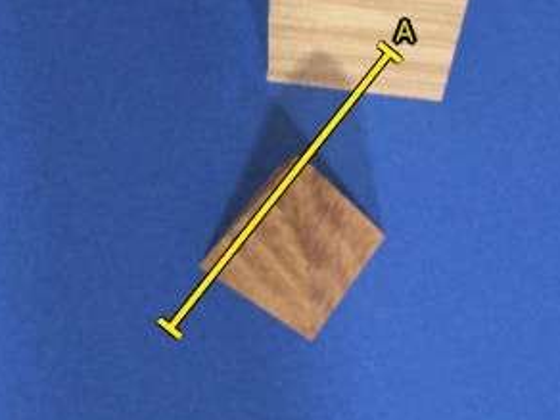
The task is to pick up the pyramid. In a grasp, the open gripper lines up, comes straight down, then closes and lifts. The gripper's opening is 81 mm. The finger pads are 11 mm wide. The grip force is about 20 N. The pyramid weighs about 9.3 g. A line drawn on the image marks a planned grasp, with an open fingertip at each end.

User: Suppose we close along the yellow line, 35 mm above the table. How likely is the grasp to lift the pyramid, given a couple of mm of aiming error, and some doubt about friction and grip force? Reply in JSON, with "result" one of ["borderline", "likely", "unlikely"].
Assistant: {"result": "likely"}
